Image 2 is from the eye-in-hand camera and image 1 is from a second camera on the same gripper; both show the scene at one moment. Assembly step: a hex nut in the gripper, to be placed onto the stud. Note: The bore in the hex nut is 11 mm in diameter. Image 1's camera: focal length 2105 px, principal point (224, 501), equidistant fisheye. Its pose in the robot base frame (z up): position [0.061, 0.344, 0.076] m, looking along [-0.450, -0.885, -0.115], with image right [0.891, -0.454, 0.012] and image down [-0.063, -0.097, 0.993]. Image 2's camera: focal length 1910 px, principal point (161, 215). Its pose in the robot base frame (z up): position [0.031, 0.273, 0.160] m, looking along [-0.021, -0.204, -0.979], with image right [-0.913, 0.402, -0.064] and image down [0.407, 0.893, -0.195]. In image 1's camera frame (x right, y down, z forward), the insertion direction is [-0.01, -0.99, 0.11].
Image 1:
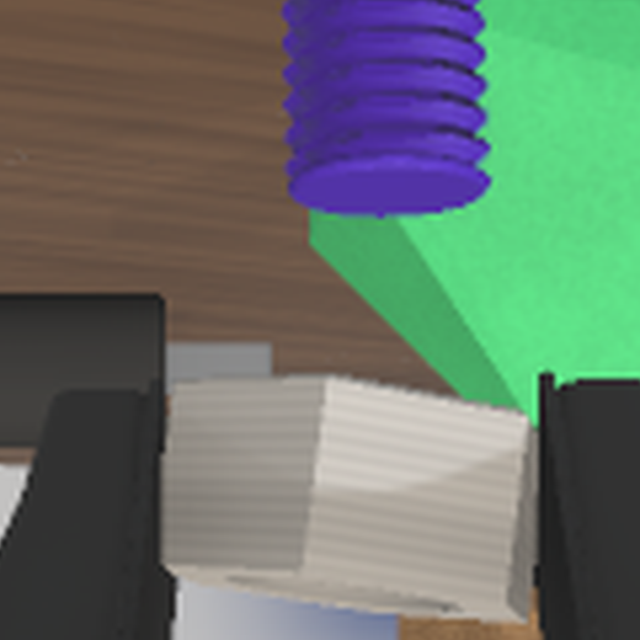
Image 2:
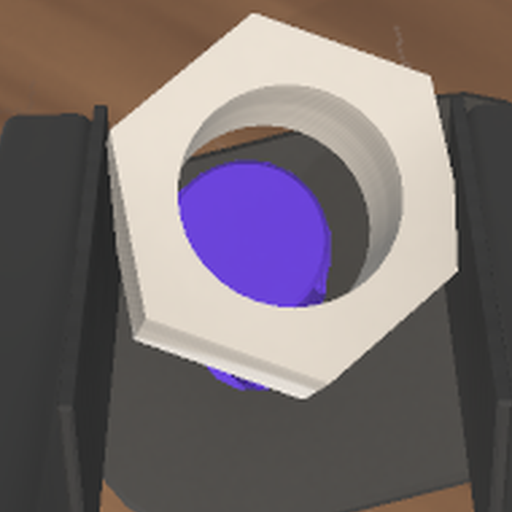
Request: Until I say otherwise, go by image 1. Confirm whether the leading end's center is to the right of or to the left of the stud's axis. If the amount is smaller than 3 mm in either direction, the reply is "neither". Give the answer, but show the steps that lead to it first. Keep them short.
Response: Leading end at (367, 412), stud at (388, 193)
Gap along the axis ≈ 10.7 mm
Pushed straight on, it lands at (361, 187)
Its miss has a component of 26.8 px to the left
Scale that way ≈ 21.13 px/mm
Offset = 26.8 / 21.13 = 1.3 mm
So: neither

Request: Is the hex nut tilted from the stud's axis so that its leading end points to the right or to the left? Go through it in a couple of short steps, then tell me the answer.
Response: Leading end at (367, 412)
10 mm back along its center line: (339, 627)
If it were straight, that would be at (371, 629)
The difference has a component of 32.0 px to the left
At about 21.93 px/mm, that's 32.0 / 21.93 = 1.5 mm
Its back end leans asin(1.5 / 10) = 9° that way, so its leading end points to the right
So: Right

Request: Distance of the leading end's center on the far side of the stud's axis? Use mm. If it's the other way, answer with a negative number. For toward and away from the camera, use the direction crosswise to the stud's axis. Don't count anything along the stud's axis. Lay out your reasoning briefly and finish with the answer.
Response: Leading end at (367, 412), stud at (388, 193)
Gap along the axis ≈ 10.7 mm
Pushed straight on, it lands at (361, 187)
Its miss has a component of 7.4 px nearer to the camera
Scale that way ≈ 5.44 px/mm
Offset = 7.4 / 5.44 = 1.4 mm
So: -1.4
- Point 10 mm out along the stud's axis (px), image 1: (394, 400)
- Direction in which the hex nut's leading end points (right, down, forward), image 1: [0.13, -0.98, 0.11]
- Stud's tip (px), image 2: (246, 239)
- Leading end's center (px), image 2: (266, 227)
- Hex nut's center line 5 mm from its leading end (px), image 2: (280, 208)
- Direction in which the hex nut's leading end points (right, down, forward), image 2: [-0.08, 0.19, 0.98]
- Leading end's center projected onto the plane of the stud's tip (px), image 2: (268, 261)
